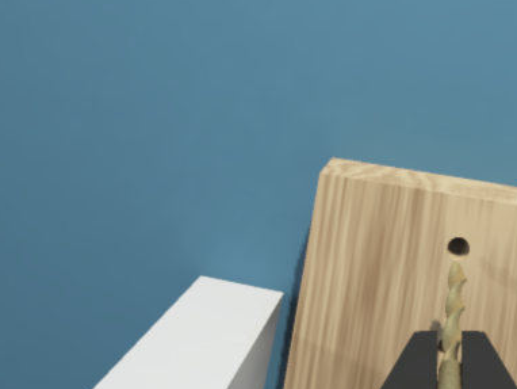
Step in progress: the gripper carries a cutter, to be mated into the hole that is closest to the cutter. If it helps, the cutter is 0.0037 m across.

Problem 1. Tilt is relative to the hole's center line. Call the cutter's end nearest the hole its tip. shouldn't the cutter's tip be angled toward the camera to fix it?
no
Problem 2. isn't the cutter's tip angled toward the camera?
yes
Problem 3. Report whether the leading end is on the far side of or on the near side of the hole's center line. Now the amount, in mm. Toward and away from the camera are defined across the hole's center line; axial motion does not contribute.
Far side, 1.1 mm
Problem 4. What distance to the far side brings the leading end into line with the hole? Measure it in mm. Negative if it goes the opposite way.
-1.1
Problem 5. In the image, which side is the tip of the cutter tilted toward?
Right
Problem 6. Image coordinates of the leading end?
[458, 270]
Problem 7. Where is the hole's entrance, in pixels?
[458, 248]
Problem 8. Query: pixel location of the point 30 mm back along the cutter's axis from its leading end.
[450, 372]
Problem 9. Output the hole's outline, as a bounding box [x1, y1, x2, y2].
[446, 236, 469, 260]
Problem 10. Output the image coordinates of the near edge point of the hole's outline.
[457, 236]
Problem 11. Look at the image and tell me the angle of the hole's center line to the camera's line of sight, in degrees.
19 degrees
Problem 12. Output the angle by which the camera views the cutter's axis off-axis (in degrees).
27 degrees
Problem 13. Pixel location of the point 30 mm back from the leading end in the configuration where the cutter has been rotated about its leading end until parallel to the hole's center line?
[461, 350]
